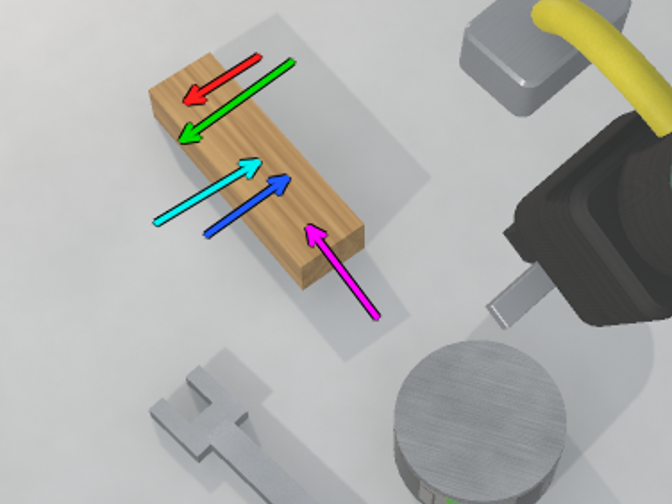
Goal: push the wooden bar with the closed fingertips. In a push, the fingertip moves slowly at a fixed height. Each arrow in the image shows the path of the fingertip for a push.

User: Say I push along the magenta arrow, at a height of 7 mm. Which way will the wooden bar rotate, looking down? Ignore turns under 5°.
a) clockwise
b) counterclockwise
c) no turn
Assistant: c
